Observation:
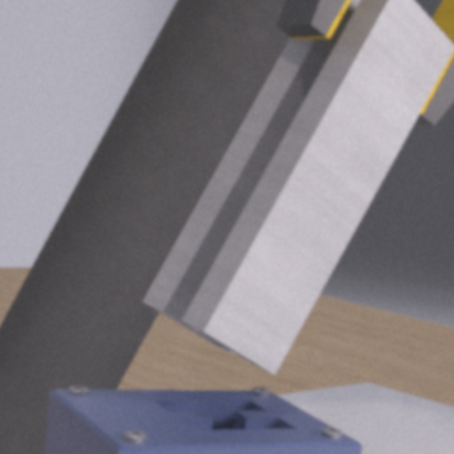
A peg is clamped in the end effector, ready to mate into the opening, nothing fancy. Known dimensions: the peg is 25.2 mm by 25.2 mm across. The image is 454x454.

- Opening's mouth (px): (224,414)
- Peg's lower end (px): (208,338)
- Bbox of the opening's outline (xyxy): [153, 400, 297, 430]
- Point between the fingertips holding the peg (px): (356,76)
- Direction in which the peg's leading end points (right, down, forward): [-0.48, 0.88, -0.04]
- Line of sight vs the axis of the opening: 75.9 degrees
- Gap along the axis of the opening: 19 mm
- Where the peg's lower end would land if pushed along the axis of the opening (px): (201,415)
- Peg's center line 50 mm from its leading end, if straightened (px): (230,122)
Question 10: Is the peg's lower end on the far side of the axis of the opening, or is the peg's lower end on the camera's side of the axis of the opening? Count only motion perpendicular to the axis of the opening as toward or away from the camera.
Camera's side
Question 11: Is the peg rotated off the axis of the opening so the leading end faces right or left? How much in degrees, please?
Left, 23.0 degrees
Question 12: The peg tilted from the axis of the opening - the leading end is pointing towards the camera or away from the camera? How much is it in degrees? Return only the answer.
Towards, 13.7 degrees
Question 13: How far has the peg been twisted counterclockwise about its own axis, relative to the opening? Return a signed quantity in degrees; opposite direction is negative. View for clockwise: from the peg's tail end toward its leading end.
13.5
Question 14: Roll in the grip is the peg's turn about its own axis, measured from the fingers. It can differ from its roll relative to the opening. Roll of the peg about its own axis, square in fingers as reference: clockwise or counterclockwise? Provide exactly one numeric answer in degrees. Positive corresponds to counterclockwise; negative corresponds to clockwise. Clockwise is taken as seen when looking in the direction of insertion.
13.5
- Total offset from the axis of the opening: 6 mm
